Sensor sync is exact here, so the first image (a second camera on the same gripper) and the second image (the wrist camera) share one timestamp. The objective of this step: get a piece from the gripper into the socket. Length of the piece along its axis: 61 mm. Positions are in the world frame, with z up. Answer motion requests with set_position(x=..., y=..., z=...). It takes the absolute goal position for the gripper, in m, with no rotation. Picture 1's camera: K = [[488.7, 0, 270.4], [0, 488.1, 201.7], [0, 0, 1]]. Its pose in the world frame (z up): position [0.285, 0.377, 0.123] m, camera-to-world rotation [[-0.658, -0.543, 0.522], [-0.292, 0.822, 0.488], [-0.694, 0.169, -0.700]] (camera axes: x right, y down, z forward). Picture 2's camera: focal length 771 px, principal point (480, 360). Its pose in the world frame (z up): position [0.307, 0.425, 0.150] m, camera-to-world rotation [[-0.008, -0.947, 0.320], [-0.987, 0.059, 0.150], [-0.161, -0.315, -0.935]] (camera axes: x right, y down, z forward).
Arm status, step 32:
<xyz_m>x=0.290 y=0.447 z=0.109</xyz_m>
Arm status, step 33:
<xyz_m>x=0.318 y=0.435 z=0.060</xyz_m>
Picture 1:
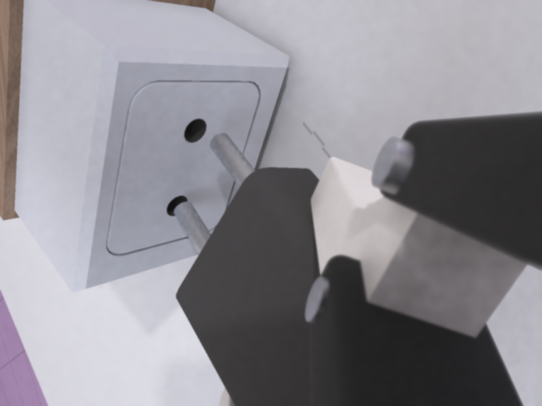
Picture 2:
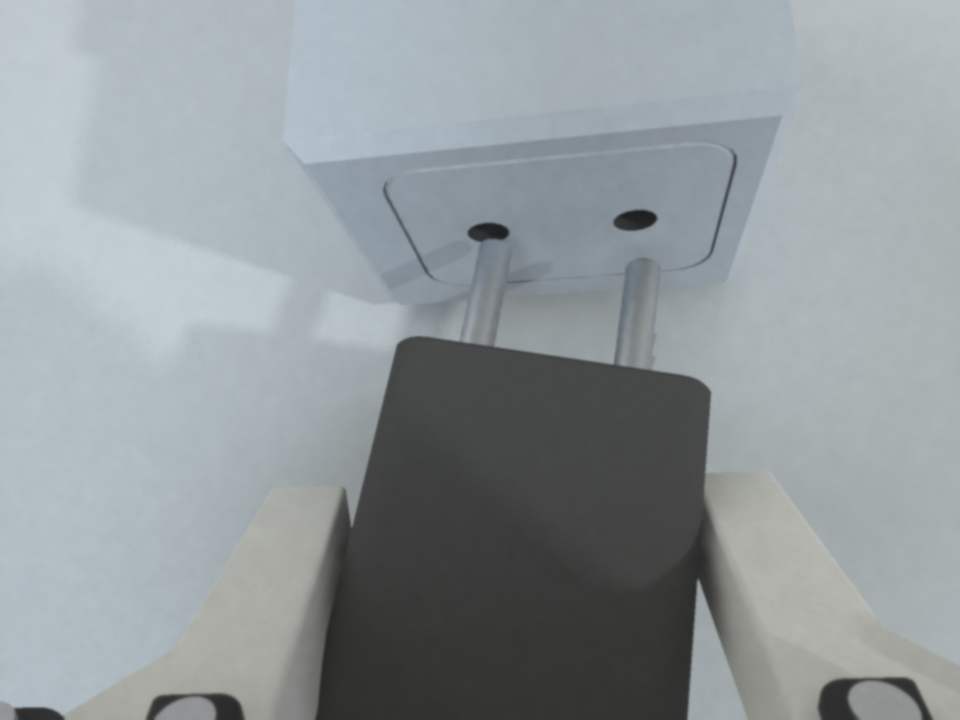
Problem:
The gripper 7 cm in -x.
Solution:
set_position(x=0.248, y=0.435, z=0.060)
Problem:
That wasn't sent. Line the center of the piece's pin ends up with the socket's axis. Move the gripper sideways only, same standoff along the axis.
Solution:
set_position(x=0.318, y=0.436, z=0.061)
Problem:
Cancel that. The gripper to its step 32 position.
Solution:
set_position(x=0.290, y=0.447, z=0.109)
